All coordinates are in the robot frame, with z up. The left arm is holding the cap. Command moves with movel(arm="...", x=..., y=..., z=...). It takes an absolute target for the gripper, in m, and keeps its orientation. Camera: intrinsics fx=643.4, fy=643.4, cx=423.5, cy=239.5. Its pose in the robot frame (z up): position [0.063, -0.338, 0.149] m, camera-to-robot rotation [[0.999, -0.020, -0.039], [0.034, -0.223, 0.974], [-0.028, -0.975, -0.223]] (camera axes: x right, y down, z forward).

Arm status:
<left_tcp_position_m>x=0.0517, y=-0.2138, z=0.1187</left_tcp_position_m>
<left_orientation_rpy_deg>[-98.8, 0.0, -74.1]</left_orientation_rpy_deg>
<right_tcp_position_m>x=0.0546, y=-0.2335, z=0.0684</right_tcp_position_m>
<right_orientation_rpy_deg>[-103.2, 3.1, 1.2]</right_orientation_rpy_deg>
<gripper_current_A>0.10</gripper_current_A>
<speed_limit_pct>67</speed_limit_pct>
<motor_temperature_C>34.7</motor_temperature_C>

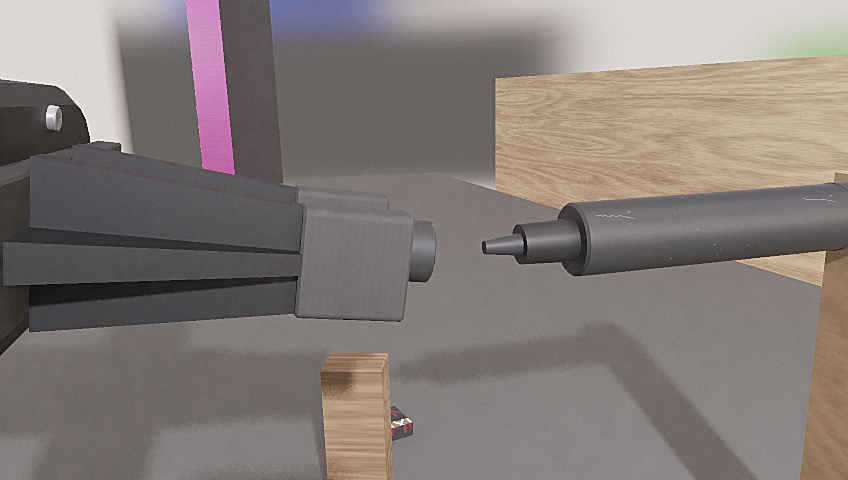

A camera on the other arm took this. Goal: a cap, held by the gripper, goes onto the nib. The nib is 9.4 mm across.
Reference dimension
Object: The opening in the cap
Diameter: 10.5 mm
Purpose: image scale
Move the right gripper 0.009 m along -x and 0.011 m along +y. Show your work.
Now at x=0.0546, y=-0.2335, z=0.0684
Move by x=-0.0090, y=0.0110, z=0.0000
x: 0.0546 - 0.0090 = 0.0456
y: -0.2335 + 0.0110 = -0.2225
z: 0.0684 + 0.0000 = 0.0684
=> movel(arm="right", x=0.0456, y=-0.2225, z=0.0684)
